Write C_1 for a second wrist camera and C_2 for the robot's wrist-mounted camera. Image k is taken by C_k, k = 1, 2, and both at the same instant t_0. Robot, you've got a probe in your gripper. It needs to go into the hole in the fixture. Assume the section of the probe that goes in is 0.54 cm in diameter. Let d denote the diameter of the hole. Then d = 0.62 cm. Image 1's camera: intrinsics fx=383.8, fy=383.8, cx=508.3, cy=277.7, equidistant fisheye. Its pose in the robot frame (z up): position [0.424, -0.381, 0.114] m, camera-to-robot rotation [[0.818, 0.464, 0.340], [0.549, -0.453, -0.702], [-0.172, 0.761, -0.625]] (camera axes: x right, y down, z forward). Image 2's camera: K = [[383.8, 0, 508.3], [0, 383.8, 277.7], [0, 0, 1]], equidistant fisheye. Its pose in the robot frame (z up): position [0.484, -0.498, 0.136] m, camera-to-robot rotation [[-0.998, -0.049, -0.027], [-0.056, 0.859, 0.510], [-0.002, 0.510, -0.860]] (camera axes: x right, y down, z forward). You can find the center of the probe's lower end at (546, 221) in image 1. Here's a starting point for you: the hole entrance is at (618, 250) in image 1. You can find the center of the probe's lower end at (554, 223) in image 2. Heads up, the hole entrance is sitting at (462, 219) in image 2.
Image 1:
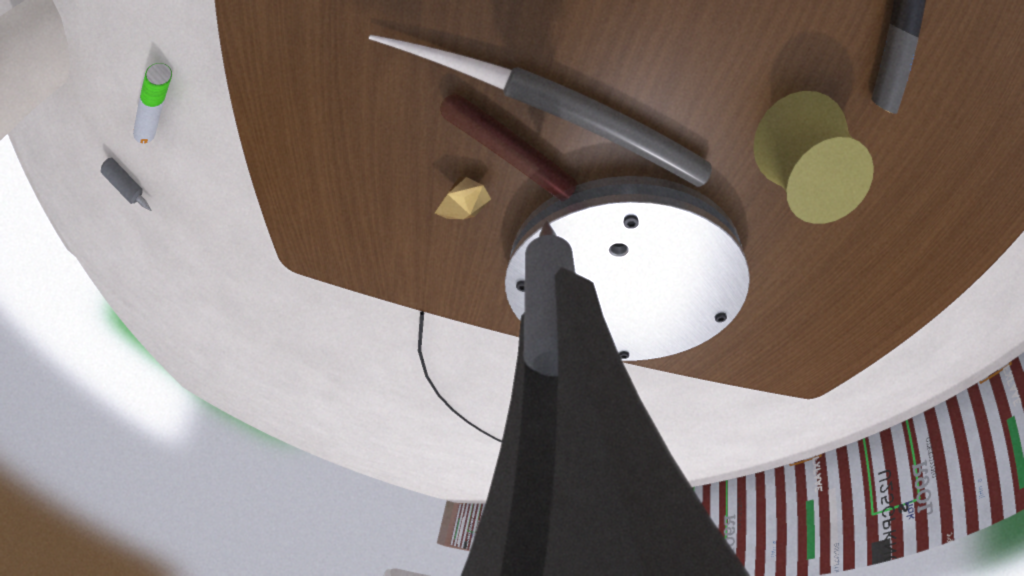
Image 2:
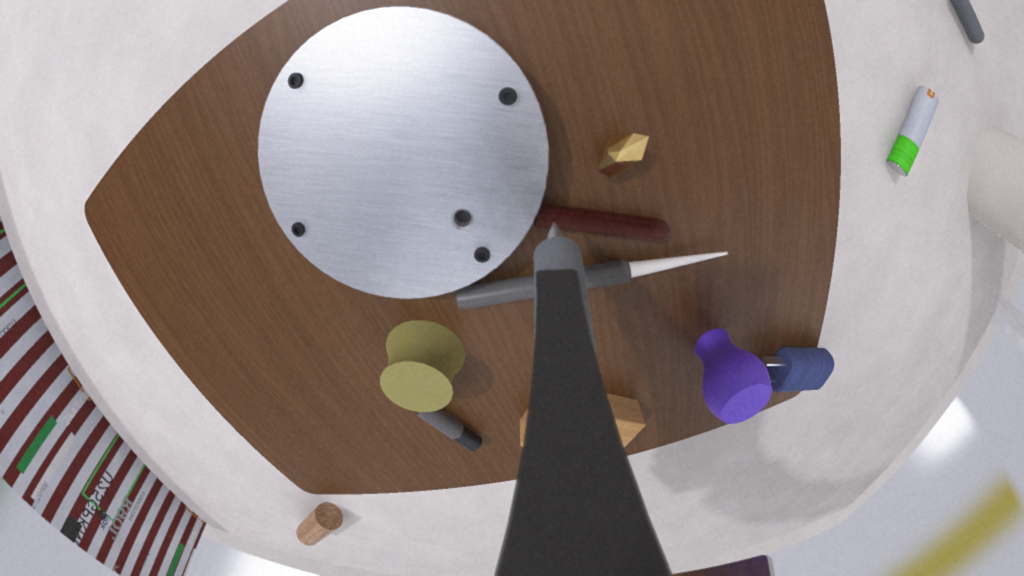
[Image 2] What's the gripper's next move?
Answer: Tilt the probe's back end 11 deg toward the camera, pivoting on its leading end. Shift the probe 30.5 mm left and 1.7 mm away from the camera. Then guide it straight in.
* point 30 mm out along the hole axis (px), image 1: (619, 318)
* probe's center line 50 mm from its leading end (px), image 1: (554, 345)
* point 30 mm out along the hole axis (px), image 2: (450, 261)
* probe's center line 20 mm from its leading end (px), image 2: (558, 262)
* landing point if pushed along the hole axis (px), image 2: (552, 216)
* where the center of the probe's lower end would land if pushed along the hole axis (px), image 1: (548, 209)
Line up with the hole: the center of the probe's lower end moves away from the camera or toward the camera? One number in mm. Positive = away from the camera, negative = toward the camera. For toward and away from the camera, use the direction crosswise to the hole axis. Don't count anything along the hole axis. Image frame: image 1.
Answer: +17.3
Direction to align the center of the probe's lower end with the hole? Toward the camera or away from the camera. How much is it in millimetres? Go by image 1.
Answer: away, 17.3 mm
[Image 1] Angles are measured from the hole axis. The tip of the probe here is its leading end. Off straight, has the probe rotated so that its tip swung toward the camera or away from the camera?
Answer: Away from the camera
